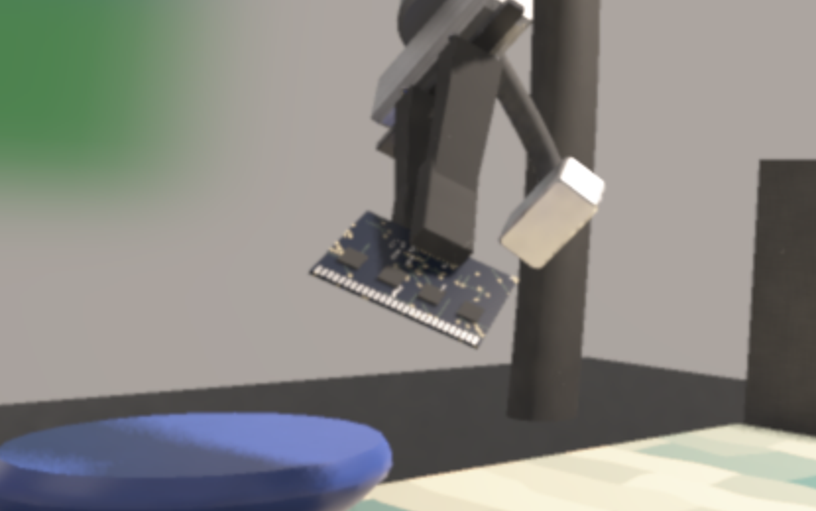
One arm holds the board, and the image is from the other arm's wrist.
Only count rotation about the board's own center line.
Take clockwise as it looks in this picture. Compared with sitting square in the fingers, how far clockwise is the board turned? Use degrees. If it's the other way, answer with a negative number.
-16
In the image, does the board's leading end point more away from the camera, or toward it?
toward
